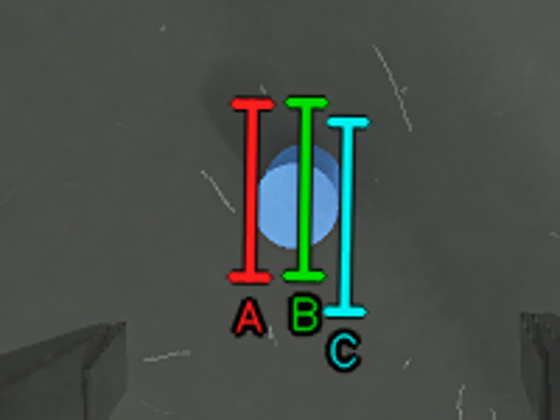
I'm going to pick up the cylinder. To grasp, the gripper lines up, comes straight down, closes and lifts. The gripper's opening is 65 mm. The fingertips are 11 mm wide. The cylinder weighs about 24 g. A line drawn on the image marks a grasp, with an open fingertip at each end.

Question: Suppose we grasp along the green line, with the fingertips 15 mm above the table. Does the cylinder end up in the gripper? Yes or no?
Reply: Yes
